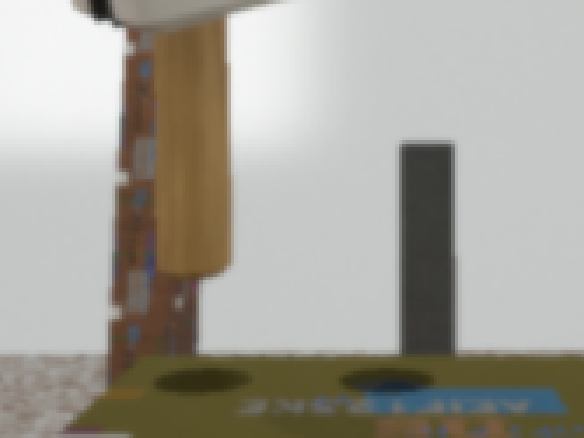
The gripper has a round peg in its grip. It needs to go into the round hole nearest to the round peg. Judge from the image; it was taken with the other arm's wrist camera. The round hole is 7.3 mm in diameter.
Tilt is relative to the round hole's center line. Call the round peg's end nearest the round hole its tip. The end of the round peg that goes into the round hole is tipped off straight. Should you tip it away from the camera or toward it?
toward

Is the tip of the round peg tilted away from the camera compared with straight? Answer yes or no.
yes

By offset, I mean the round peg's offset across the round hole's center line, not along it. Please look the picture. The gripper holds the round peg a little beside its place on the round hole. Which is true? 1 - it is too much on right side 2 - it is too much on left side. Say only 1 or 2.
2

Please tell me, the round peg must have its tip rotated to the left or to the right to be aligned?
To the left.

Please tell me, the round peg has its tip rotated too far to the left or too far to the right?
Too far to the right.
